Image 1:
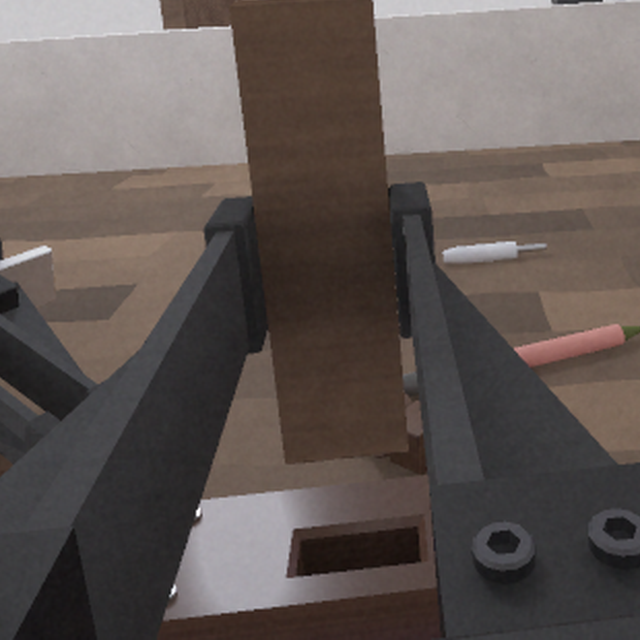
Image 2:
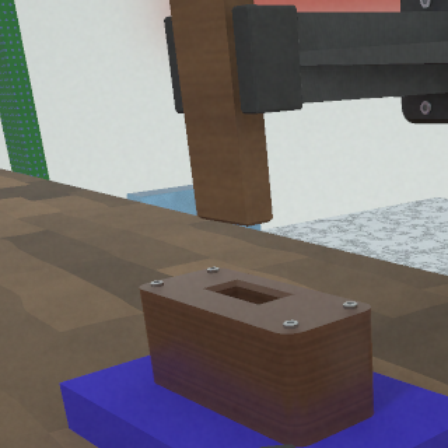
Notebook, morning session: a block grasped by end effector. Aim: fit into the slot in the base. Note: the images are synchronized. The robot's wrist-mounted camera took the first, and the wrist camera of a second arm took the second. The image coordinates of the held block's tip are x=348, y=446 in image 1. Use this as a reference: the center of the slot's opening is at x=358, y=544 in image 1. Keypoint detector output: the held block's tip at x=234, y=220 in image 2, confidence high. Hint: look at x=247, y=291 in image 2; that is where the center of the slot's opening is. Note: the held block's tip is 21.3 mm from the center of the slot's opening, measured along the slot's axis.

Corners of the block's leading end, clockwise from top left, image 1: x=294, y=441, x=402, y=430, x=404, y=452, x=290, y=464
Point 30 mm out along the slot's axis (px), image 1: x=344, y=414
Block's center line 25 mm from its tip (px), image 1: x=337, y=333
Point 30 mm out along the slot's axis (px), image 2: x=237, y=188
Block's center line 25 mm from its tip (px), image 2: x=224, y=127
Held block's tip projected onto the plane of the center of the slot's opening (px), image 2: x=241, y=293
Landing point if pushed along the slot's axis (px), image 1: x=357, y=537

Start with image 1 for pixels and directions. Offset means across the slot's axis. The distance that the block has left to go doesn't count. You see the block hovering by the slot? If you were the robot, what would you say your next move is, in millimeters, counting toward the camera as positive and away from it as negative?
+2.1 mm

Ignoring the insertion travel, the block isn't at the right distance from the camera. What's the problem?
It's too far from the camera.

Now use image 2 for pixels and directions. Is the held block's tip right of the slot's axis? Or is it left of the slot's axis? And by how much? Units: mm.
1.7 mm left

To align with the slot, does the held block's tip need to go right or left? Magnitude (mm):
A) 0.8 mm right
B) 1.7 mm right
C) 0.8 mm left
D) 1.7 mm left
B
